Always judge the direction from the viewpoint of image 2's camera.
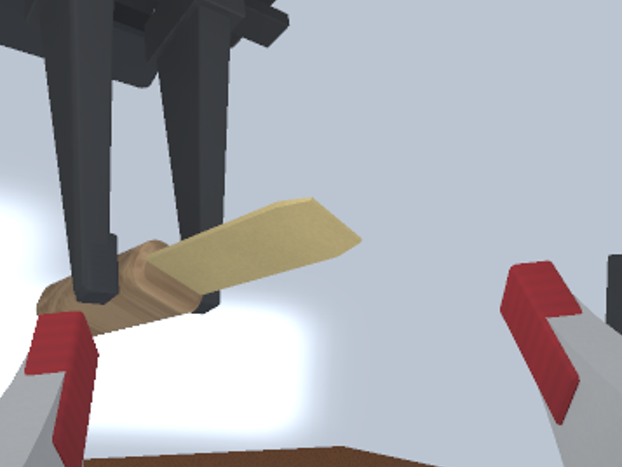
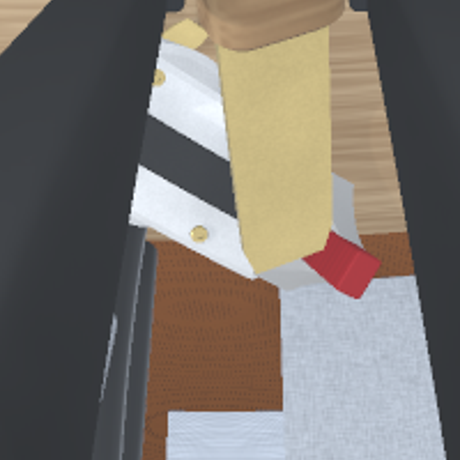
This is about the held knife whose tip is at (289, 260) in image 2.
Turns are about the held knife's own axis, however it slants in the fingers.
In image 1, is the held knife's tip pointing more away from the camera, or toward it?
toward
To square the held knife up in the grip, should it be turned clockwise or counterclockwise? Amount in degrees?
23 degrees clockwise
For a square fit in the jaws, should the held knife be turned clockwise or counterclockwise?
clockwise
